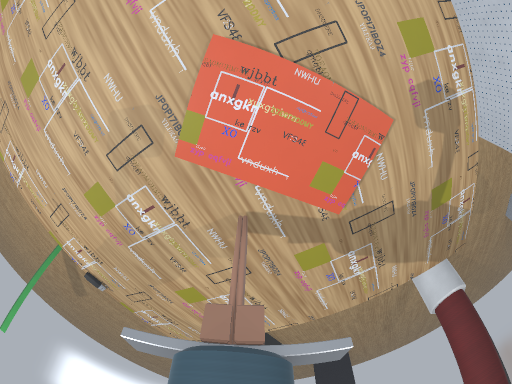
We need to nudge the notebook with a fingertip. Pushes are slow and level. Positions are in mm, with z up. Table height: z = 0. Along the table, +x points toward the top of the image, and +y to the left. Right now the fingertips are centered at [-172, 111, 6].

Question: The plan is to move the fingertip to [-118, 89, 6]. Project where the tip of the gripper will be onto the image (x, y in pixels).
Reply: [272, 162]

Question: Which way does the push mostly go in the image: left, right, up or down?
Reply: up

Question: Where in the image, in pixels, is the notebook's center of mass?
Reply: [287, 130]

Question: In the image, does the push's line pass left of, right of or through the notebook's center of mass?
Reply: Through it

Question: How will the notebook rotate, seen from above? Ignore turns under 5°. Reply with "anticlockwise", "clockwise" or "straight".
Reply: straight
